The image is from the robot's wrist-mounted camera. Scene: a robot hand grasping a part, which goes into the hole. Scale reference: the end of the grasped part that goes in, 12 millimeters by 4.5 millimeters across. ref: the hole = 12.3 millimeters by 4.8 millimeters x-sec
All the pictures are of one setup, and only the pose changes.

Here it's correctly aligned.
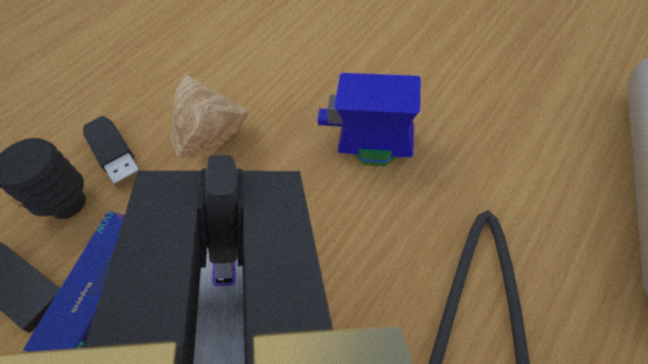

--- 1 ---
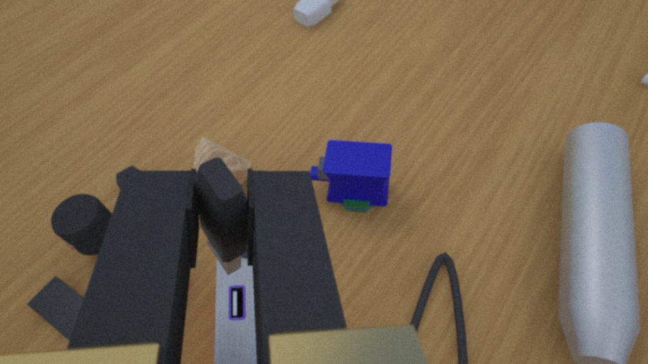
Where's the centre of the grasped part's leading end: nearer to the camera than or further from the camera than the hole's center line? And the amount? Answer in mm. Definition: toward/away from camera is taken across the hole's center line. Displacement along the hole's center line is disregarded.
nearer, 3.9 mm
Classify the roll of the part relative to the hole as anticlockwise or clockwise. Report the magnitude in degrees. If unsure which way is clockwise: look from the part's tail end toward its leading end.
anticlockwise, 31°
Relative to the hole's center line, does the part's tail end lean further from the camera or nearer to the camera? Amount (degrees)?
nearer, 2°
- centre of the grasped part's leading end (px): [224, 255]

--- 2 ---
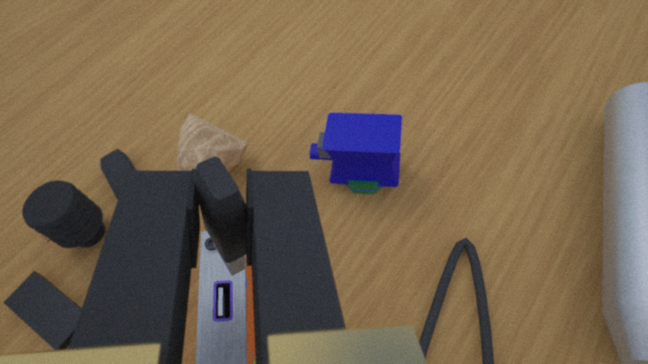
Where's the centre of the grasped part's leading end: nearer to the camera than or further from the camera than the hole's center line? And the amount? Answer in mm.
further, 2.9 mm
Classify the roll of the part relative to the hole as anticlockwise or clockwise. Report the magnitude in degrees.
anticlockwise, 28°
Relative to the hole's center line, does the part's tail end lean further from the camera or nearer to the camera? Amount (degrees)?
0°
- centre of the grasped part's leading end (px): [229, 256]

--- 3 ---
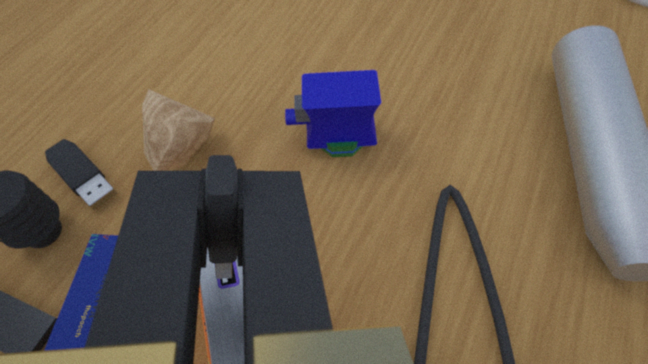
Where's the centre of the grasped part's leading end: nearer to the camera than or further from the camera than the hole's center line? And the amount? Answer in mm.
nearer, 2.9 mm
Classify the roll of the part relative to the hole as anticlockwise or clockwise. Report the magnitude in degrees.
clockwise, 10°
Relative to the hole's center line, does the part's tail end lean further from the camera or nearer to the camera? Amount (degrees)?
0°
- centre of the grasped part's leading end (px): [224, 259]

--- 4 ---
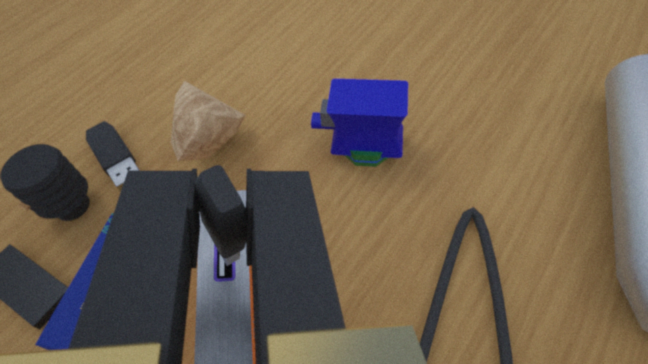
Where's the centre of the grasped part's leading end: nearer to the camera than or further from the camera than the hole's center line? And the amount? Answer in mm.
further, 0.1 mm
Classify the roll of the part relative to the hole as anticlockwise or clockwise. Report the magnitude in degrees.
anticlockwise, 27°
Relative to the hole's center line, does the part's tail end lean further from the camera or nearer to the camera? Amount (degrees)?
nearer, 10°
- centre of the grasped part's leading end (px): [224, 245]

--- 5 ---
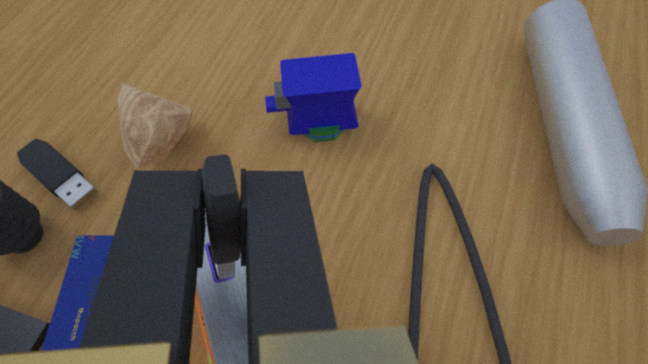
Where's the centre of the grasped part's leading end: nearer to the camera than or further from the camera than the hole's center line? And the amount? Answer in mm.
nearer, 4.6 mm
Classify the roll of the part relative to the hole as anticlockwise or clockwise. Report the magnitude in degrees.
clockwise, 5°
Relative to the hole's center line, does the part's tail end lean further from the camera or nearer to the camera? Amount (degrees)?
further, 2°
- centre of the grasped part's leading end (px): [223, 259]

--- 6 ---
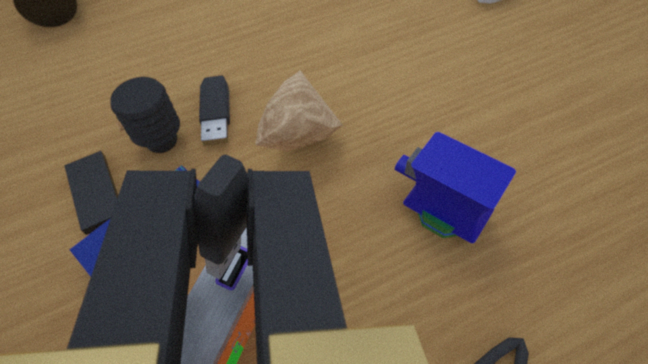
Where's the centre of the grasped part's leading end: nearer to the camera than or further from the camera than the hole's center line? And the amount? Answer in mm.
nearer, 0.4 mm
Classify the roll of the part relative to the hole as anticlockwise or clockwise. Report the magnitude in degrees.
clockwise, 3°
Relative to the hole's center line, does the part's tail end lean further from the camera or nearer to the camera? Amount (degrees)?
further, 8°
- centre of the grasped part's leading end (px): [224, 259]
